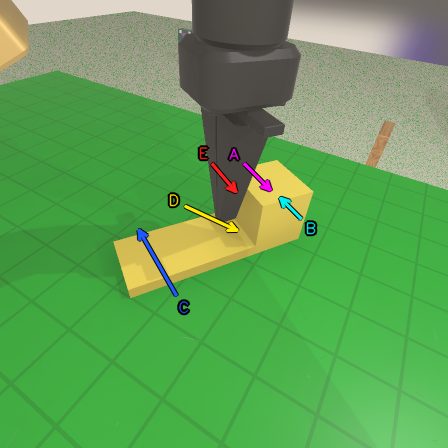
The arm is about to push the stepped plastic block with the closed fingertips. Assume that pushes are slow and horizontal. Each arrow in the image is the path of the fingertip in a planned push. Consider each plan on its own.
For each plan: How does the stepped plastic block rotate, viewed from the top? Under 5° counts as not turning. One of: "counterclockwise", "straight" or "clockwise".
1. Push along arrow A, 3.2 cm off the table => clockwise
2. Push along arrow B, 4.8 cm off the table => counterclockwise
